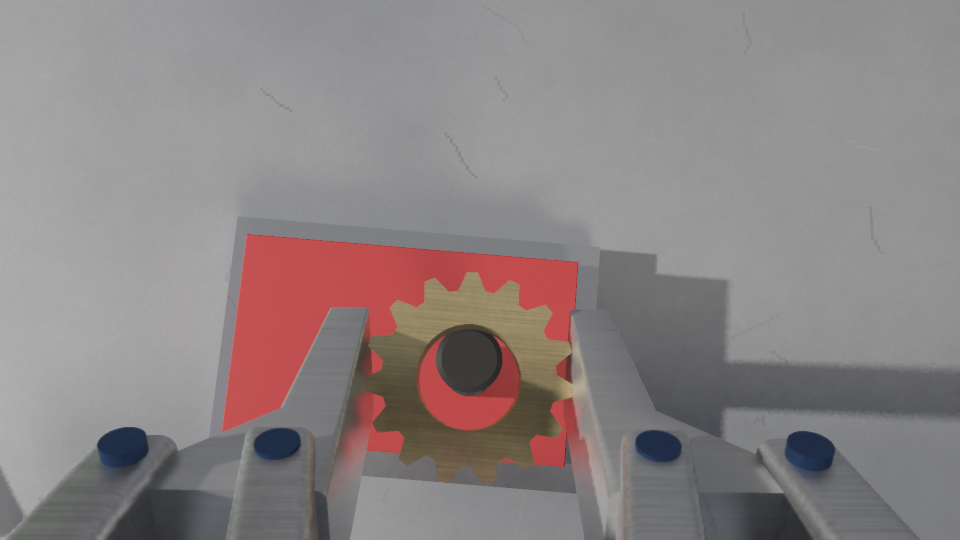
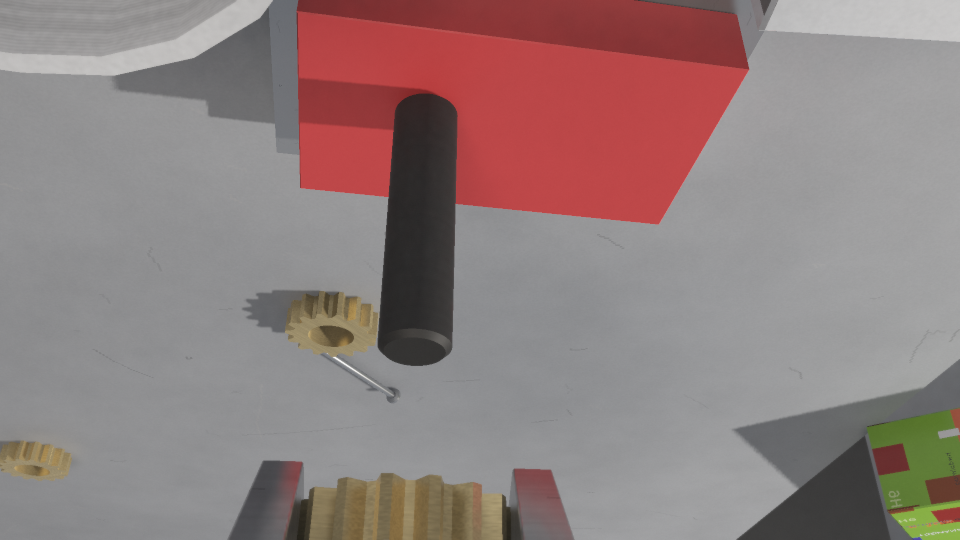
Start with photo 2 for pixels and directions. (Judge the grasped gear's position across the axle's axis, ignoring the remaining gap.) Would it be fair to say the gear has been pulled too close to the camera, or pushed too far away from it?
pulled
